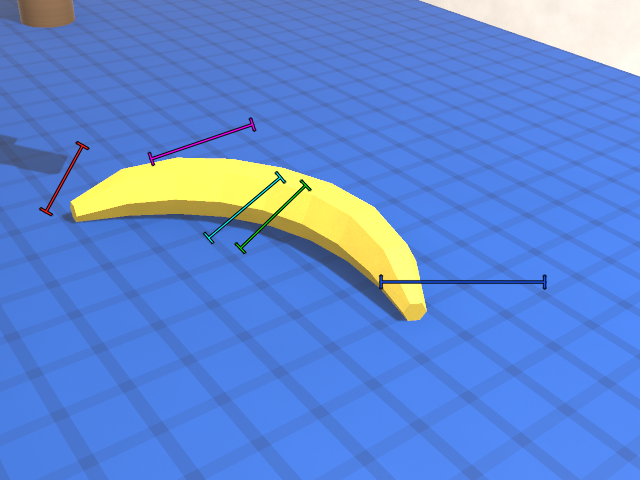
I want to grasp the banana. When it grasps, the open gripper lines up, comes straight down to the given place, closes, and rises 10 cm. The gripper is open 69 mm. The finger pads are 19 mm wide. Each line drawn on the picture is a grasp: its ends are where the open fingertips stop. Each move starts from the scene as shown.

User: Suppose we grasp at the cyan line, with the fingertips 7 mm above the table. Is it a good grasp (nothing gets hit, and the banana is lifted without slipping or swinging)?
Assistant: Yes

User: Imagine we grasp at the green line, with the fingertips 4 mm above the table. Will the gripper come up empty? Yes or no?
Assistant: No
